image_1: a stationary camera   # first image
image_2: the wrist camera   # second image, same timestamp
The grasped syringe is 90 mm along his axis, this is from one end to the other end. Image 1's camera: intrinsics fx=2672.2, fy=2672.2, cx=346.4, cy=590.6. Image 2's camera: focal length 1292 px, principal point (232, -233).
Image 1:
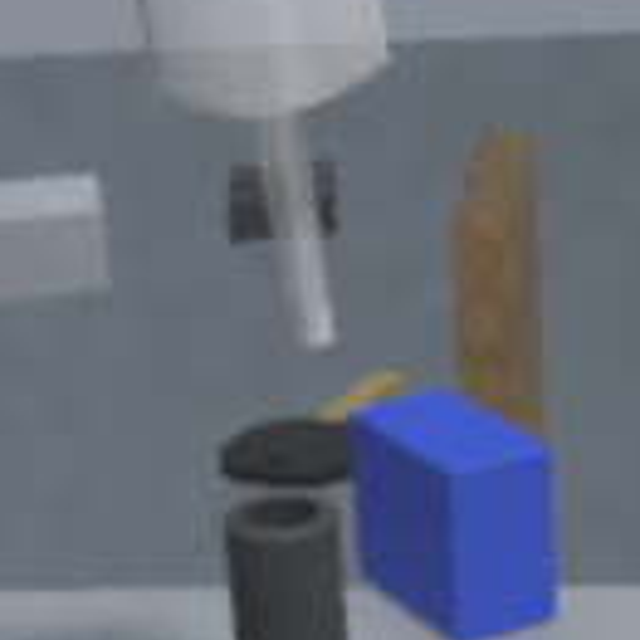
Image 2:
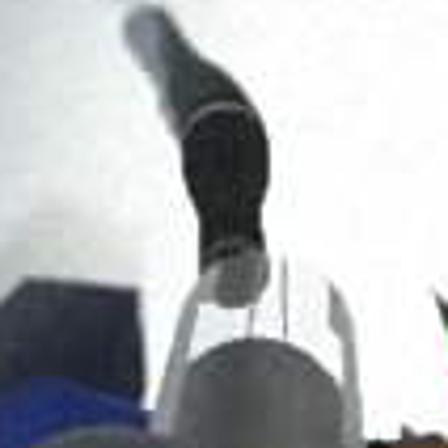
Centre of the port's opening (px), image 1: (280, 513)
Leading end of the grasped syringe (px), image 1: (313, 340)
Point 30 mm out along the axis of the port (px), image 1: (253, 181)
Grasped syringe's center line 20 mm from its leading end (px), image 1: (278, 120)
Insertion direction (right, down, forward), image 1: [0.07, 0.91, 0.40]
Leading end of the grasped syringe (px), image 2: (272, 264)
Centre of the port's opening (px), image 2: (233, 272)
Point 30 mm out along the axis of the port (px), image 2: (239, 363)
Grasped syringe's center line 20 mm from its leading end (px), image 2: (267, 328)
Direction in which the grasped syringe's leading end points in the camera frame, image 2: [0.06, 0.03, 1.00]
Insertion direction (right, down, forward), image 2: [-0.02, 0.04, 1.00]
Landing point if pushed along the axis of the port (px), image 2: (267, 230)
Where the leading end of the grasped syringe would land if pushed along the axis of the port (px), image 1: (324, 484)
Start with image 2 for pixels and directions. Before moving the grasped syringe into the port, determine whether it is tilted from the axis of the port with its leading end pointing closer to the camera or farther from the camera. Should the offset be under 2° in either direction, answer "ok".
ok
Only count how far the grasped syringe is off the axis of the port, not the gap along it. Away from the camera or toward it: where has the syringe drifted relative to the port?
Toward it
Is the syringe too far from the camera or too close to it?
Too close to the camera, by 5 mm.
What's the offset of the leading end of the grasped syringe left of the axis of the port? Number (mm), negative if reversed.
-5
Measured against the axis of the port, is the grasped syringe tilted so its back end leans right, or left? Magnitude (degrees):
5° left
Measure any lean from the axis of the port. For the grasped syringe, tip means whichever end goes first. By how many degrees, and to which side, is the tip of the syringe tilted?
5° to the right
